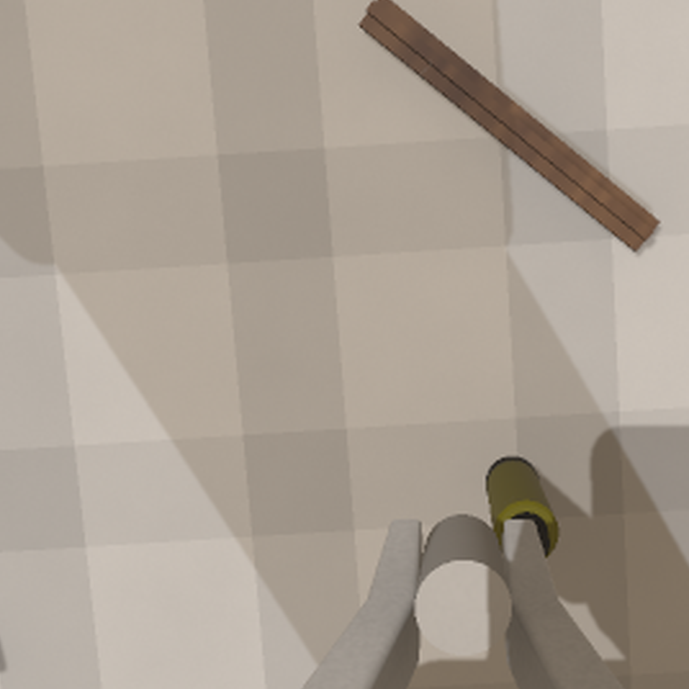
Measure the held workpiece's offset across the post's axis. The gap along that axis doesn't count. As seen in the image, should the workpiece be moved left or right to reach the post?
Right
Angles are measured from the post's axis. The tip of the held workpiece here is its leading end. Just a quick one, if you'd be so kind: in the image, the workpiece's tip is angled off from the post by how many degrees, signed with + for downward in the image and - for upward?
+2.3°
